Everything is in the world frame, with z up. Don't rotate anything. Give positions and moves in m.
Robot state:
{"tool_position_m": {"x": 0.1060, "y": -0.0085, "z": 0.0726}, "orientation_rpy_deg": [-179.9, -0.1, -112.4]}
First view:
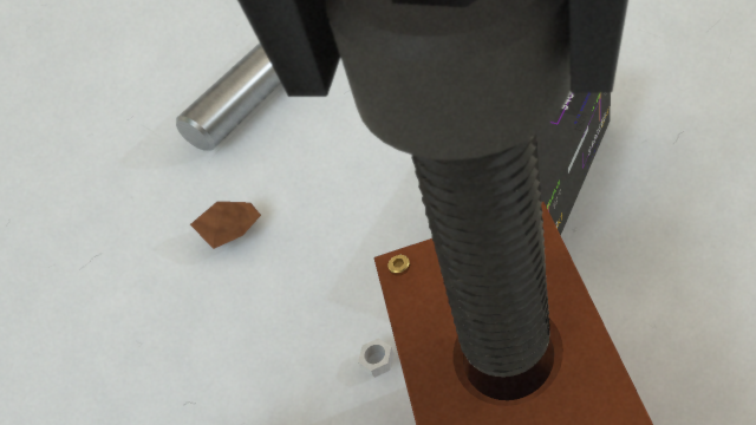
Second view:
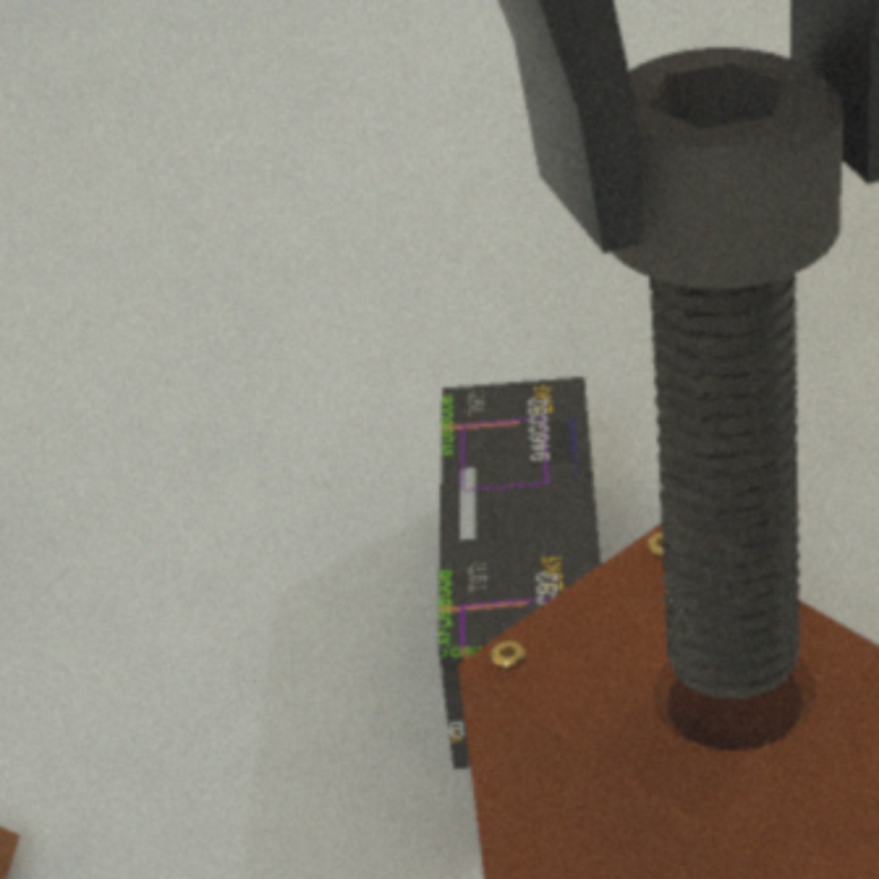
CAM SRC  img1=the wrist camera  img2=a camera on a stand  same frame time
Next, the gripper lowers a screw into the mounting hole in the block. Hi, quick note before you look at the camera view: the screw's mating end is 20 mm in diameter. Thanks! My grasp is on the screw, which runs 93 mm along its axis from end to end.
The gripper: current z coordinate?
0.0726 m
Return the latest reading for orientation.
[-179.9, -0.1, -112.4]
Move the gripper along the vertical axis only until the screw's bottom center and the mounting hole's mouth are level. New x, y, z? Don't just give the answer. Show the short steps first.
Now at {"x": 0.1060, "y": -0.0085, "z": 0.0726}
Move by {"x": 0.0000, "y": 0.0000, "z": -0.0073}
x: 0.1060 + 0.0000 = 0.1060
y: -0.0085 + 0.0000 = -0.0085
z: 0.0726 - 0.0073 = 0.0653
=> {"x": 0.1060, "y": -0.0085, "z": 0.0653}
